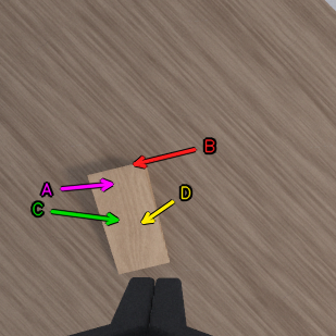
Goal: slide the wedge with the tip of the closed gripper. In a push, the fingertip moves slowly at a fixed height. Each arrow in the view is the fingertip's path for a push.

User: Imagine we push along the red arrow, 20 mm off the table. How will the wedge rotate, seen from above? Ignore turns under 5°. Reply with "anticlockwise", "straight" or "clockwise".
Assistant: anticlockwise
